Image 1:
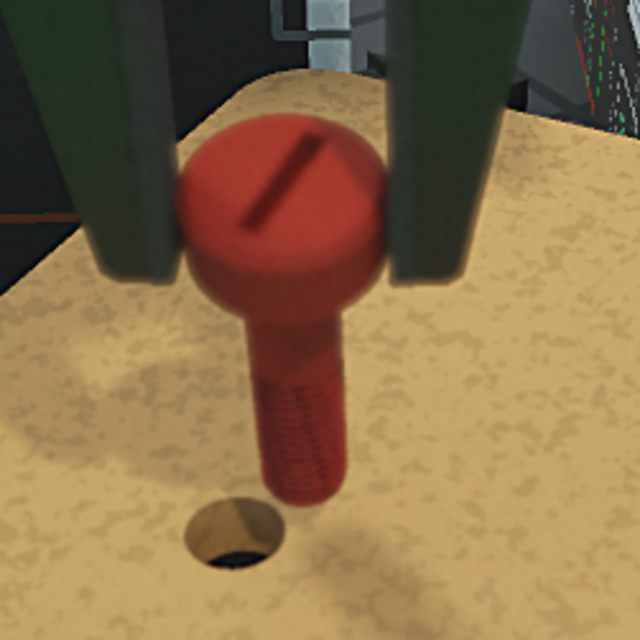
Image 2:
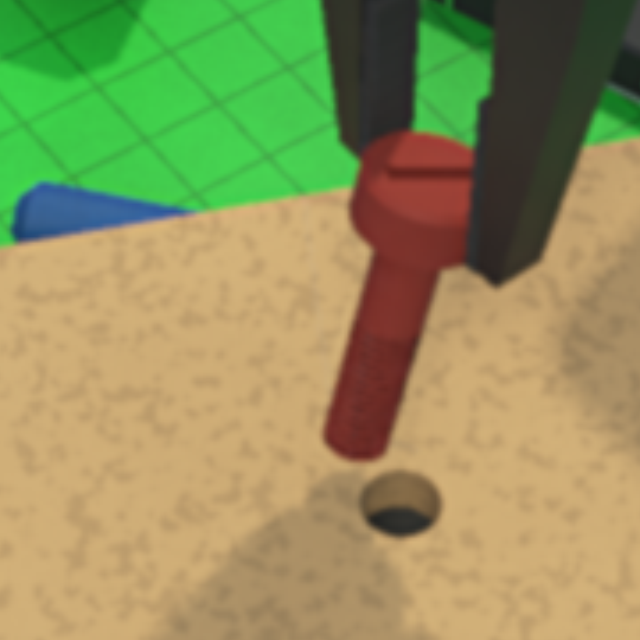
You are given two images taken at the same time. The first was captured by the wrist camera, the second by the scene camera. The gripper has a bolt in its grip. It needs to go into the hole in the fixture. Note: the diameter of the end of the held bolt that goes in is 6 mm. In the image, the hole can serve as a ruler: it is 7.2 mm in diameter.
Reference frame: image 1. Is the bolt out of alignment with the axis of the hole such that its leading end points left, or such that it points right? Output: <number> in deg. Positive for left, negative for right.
-1

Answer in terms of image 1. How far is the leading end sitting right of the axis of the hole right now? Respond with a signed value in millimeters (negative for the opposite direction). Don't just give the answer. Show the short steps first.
Leading end at [304, 471], hole at [235, 532]
Gap along the axis ≈ 4.8 mm
Pushed straight in, it lands at [307, 521]
Its miss has a component of 72.8 px right
Scale that way ≈ 14.36 px/mm
Offset = 72.8 / 14.36 = 5.1 mm
Final answer: 5.1

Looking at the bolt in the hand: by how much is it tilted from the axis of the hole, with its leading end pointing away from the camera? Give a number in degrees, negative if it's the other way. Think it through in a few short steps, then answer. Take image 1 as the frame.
If it were straight, the bolt would be seen about 47° from end-on
It's seen about 32° from end-on
Its rear end leans 47 - 32 = 15° towards the camera, so its leading end points away from the camera
Final answer: 15
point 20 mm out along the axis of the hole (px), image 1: [212, 303]
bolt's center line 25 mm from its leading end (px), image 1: [286, 232]
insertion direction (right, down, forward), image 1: [0.01, 0.80, 0.60]
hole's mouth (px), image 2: [400, 503]
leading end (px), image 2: [354, 440]
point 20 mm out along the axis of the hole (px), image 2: [409, 359]
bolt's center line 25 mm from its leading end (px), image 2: [420, 213]
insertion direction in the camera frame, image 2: [-0.08, 0.56, 0.82]
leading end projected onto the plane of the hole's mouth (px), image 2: [353, 473]

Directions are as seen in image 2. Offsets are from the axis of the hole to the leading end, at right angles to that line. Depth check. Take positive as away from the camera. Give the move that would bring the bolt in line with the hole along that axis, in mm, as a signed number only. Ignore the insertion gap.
-3.0
